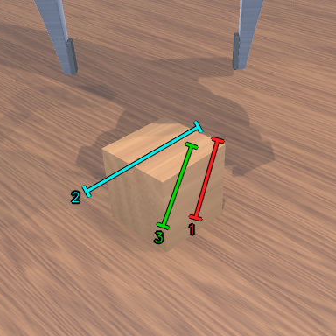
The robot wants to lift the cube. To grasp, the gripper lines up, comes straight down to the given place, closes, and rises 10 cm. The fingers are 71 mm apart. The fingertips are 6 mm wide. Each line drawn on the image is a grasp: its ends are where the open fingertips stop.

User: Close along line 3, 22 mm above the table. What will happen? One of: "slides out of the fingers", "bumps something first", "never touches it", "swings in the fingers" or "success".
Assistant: success
